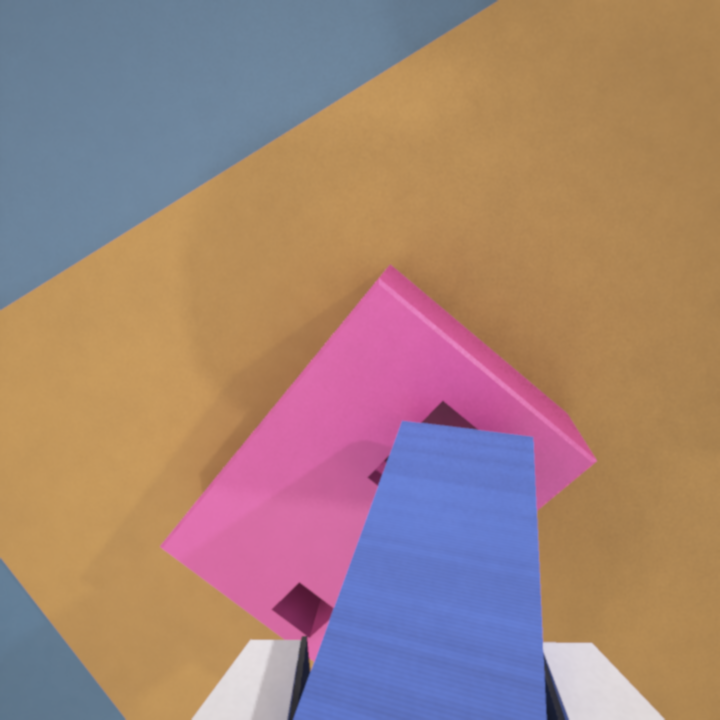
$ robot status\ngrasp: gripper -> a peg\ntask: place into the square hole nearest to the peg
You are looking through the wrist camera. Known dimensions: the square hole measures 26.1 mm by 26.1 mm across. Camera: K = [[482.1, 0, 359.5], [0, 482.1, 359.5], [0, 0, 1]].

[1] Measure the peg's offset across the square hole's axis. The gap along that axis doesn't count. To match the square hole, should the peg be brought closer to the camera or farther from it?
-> Farther
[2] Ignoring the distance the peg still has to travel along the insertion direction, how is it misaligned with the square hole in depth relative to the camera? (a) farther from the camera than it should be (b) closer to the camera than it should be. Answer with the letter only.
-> b
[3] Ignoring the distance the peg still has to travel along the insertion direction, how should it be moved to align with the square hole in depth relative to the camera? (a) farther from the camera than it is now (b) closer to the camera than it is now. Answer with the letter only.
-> a
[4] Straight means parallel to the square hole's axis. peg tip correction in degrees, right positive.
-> -9
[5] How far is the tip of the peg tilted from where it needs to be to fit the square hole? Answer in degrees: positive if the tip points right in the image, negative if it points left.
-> +9°
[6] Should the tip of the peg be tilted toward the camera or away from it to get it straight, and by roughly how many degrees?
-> Away from the camera, 9°
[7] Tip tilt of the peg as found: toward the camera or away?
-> As found, the tip is tilted 9° toward the camera.
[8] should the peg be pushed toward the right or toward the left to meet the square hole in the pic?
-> toward the left
